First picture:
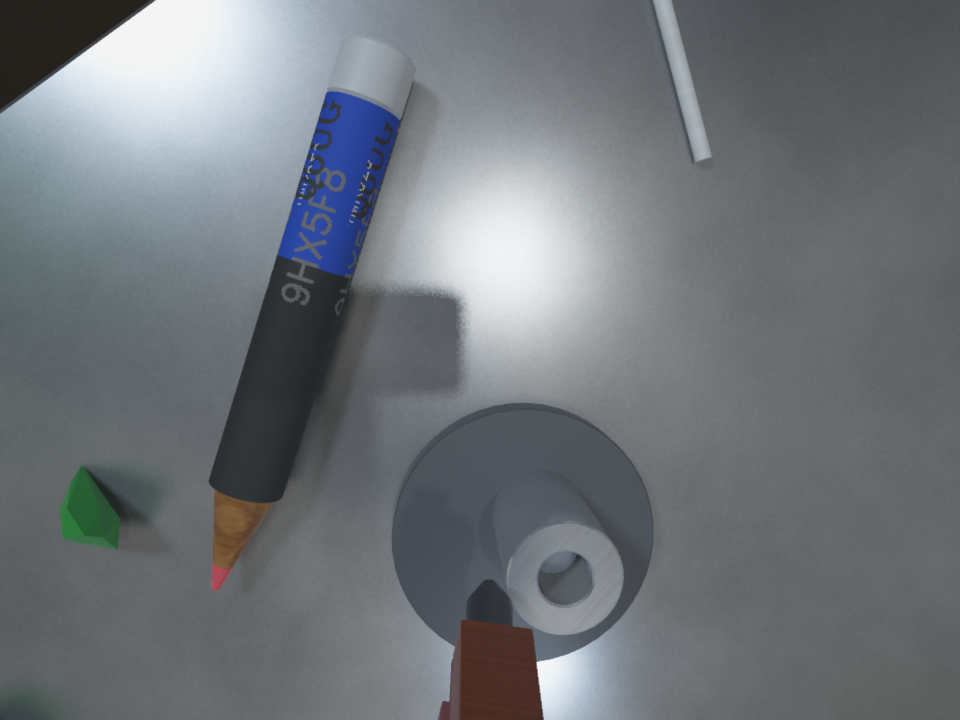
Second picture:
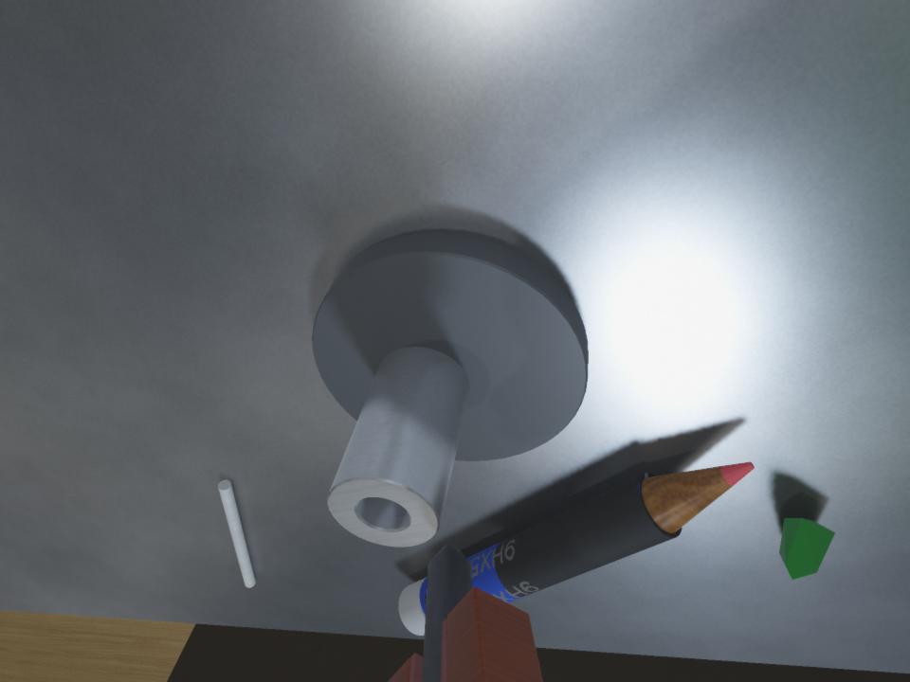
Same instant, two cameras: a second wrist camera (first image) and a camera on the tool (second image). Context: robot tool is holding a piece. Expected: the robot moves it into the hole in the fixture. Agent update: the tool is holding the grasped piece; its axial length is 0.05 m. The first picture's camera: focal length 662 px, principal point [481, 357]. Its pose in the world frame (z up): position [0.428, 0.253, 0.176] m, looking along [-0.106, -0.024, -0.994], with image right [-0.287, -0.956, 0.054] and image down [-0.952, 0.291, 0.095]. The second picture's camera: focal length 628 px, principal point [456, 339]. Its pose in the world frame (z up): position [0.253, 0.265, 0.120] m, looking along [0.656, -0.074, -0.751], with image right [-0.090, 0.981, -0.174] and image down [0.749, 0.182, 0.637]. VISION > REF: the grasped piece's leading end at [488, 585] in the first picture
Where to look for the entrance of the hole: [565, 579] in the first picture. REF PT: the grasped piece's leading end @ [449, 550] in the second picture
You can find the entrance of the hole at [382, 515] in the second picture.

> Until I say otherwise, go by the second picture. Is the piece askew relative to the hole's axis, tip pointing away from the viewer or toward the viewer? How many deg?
18 degrees away

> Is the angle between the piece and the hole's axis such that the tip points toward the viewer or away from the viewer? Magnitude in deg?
18 degrees away

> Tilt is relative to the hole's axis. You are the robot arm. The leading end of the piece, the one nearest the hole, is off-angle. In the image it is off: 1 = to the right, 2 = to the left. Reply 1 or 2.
2

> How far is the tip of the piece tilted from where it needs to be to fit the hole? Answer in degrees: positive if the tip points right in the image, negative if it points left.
-7°

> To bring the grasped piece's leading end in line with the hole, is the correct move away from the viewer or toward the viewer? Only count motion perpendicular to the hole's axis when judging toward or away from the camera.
Toward

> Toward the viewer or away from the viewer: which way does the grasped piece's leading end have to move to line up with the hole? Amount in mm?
3.1 mm toward
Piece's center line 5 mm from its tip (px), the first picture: [489, 604]
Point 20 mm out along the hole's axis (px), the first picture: [586, 629]
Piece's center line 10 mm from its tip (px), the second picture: [449, 587]
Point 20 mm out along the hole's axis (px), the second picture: [353, 608]
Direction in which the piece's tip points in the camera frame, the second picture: [0.00, -0.41, 0.91]
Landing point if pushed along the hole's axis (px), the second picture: [451, 541]
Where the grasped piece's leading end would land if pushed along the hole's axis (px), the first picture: [488, 581]

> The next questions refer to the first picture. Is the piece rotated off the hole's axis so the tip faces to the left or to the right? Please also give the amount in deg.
8 degrees right

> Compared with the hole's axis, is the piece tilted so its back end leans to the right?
No

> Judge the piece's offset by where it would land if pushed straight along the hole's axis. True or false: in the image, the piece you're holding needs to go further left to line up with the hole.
False

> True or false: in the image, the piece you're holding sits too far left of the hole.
True
